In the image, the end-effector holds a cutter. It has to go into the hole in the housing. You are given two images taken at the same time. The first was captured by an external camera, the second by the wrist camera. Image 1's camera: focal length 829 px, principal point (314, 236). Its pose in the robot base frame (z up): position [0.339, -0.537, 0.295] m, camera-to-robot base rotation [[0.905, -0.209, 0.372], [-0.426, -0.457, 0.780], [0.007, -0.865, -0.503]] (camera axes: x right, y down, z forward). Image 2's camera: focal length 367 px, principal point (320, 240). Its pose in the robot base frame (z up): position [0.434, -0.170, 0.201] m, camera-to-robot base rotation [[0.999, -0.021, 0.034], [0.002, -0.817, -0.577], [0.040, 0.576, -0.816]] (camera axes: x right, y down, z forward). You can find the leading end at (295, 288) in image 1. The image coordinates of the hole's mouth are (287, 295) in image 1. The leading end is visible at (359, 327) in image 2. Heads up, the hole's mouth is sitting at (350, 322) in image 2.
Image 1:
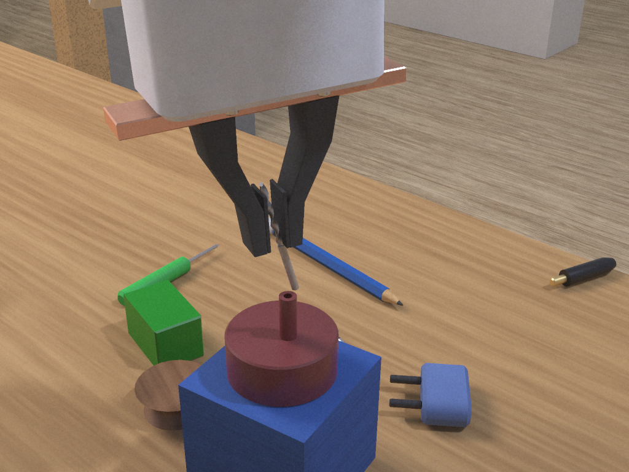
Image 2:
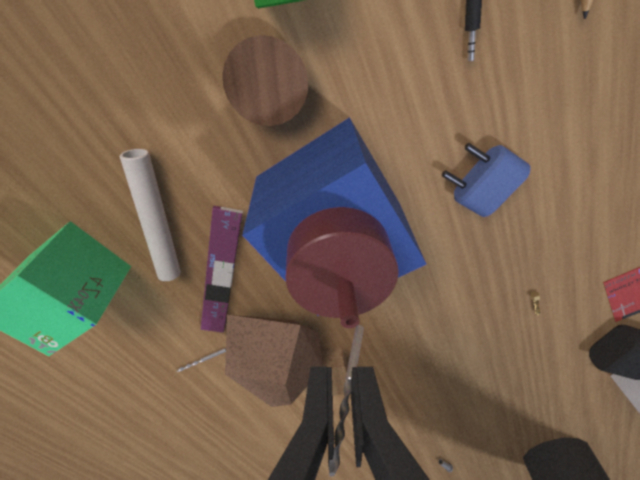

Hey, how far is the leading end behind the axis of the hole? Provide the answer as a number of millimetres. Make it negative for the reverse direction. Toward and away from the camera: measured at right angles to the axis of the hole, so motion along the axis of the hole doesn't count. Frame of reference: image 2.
0.6

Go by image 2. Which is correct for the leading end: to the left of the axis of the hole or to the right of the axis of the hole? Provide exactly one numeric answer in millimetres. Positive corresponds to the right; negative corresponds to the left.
3.4

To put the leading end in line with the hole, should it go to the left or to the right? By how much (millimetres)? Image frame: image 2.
Left, 3.4 mm

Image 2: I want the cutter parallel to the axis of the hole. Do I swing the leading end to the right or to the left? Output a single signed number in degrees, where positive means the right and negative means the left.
-15
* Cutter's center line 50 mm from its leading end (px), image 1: (263, 189)
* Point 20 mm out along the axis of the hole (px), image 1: (287, 254)
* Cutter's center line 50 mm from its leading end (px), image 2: (334, 464)
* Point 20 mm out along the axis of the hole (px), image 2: (356, 366)
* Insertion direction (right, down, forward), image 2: [-0.04, -0.58, 0.82]
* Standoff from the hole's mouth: 2.8 mm
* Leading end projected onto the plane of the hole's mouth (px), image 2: (359, 321)
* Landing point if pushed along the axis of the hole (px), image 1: (295, 293)
